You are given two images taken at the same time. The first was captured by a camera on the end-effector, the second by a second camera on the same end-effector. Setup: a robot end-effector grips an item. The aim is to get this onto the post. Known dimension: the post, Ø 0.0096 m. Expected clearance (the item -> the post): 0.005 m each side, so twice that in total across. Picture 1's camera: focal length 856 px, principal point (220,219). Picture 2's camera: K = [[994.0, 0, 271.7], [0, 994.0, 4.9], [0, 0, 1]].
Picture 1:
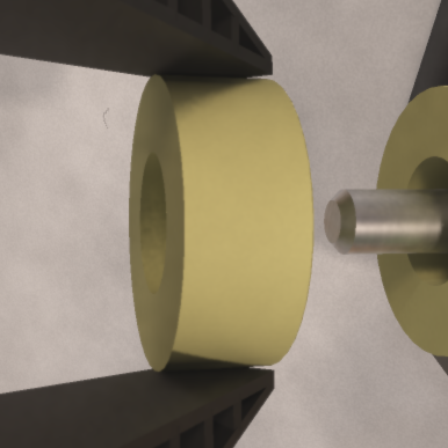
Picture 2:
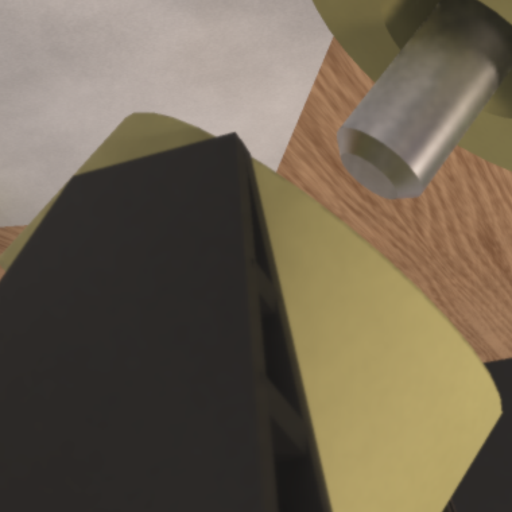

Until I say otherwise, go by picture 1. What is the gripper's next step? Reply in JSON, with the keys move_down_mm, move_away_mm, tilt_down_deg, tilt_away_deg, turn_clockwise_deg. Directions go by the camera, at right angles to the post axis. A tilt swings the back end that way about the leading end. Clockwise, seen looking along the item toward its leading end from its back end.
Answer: {"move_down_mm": 0.0, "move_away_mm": 0.0, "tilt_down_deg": 0, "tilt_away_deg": 0, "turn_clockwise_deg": 0}
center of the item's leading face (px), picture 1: (262,222)
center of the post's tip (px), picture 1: (332,221)
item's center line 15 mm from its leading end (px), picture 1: (159,222)
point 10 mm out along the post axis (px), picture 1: (267,222)
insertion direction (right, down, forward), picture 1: [0.96, -0.01, 0.26]
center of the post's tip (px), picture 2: (368,176)
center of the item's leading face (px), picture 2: (299,268)
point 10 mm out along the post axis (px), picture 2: (304,261)
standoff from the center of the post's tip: 11 mm
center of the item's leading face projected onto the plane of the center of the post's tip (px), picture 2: (368,176)
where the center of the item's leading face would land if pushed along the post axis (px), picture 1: (332,221)
